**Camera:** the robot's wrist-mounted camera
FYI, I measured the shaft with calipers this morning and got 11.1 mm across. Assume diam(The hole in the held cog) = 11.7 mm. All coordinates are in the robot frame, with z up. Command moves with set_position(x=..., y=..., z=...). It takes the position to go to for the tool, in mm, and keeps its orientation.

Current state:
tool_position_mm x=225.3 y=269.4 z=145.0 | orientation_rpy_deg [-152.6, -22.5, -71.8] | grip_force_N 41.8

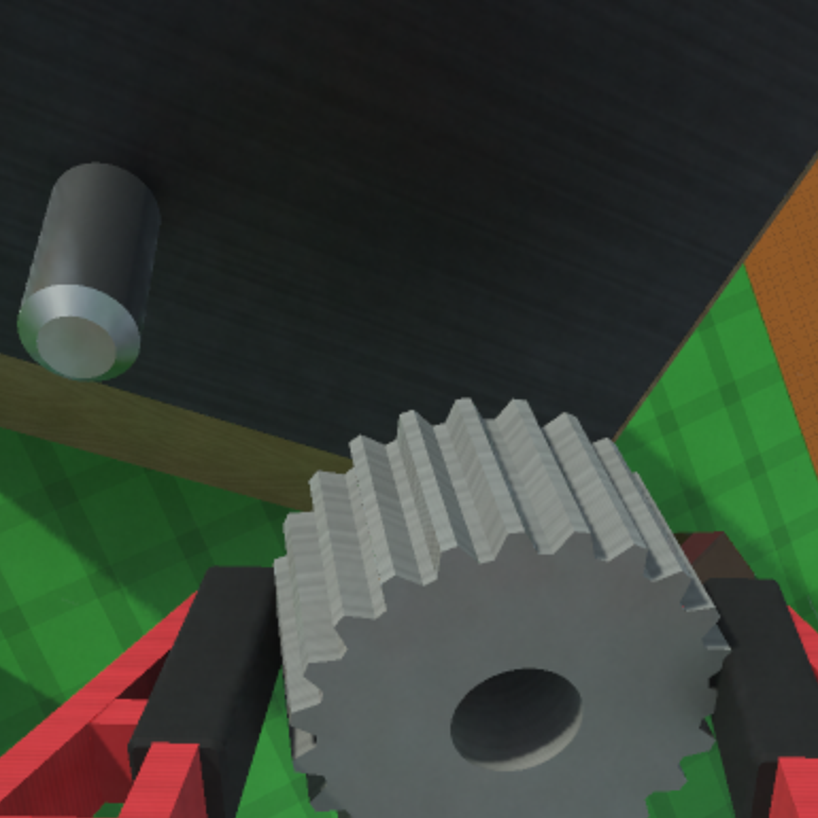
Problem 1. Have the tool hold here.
set_position(x=225.3, y=269.4, z=145.0)

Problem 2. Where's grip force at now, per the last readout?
41.8 N
